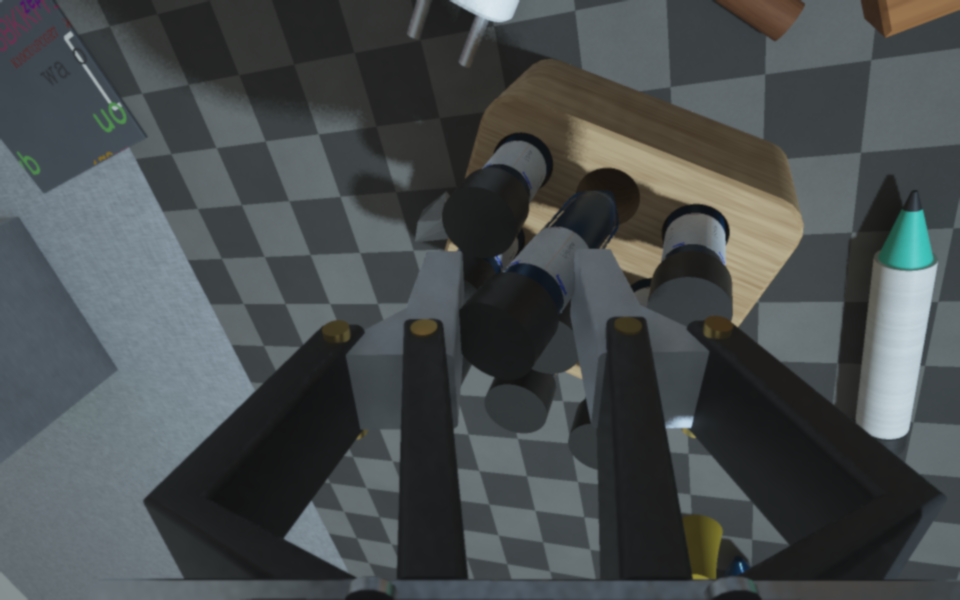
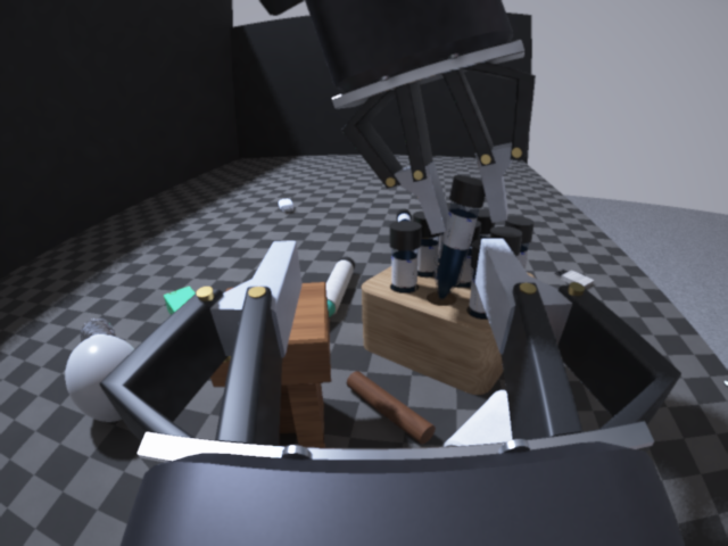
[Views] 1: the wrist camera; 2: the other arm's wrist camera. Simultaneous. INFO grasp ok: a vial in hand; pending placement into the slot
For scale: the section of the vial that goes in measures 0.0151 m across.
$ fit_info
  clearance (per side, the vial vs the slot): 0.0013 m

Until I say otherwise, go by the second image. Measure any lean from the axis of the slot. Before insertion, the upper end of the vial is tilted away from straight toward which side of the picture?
Right

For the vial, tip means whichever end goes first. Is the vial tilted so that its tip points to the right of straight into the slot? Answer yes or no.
no

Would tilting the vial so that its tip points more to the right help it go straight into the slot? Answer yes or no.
yes
